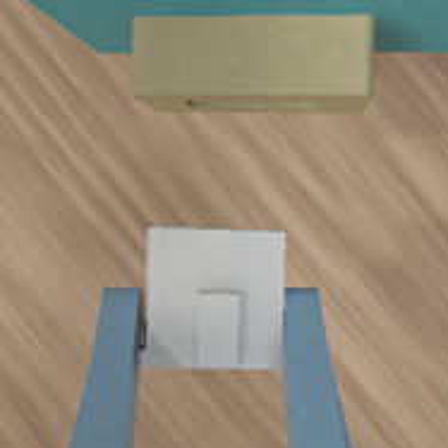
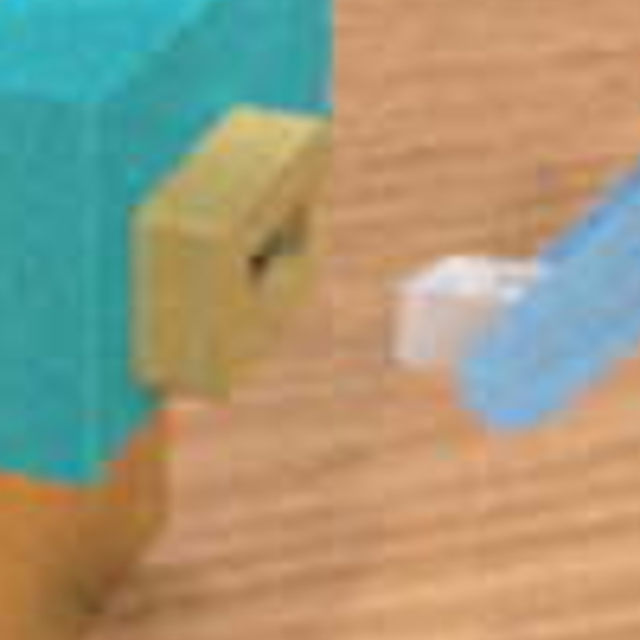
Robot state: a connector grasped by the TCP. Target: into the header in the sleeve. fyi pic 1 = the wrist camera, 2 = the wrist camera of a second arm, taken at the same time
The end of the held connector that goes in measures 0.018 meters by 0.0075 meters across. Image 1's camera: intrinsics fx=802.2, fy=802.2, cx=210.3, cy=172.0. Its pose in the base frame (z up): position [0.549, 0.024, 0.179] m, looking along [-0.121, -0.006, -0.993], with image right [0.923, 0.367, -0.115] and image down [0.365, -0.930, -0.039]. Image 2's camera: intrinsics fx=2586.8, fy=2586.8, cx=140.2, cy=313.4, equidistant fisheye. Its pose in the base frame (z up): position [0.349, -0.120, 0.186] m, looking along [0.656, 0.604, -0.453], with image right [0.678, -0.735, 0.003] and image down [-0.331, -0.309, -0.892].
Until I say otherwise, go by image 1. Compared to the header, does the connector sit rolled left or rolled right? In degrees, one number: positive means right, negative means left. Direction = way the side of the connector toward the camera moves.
14
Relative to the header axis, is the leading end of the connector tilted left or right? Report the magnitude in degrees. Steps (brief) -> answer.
Leading end at [214, 228]
10 mm back along its center line: [212, 302]
If it were straight, that would be at [213, 301]
The difference has a component of 0.9 px left
At about 7.32 px/mm, that's 0.9 / 7.32 = 0.1 mm
Its rear end leans asin(0.1 / 10) = 1° that way, so its leading end points right
So: right, 1°
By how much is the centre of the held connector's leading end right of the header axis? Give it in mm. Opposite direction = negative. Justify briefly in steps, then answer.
Leading end at [214, 228], header at [254, 104]
Gap along the axis ≈ 17.1 mm
Pushed straight in, it lands at [216, 104]
Its miss has a component of 37.8 px left
Scale that way ≈ 7.26 px/mm
Offset = 37.8 / 7.26 = 5.2 mm
So: -5.2
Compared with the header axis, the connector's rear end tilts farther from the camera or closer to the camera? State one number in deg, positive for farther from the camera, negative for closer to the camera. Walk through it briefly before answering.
If it were straight, the connector would be seen about 92° from end-on
It's seen about 88° from end-on
Its rear end leans 92 - 88 = 4° closer to the camera, so its leading end points farther from the camera
So: -4
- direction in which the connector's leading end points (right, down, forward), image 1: [0.03, -0.99, 0.10]
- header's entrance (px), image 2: [278, 257]
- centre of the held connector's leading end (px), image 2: [420, 307]
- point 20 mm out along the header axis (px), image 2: [462, 290]
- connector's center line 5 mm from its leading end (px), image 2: [468, 312]
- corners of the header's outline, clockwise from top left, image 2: [307, 190], [305, 256], [247, 328], [249, 258]
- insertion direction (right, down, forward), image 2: [-0.93, -0.17, 0.33]
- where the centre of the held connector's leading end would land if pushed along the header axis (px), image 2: [261, 278]
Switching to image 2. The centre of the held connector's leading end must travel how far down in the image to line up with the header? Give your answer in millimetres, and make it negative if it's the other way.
-2.4
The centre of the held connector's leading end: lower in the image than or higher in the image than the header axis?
lower
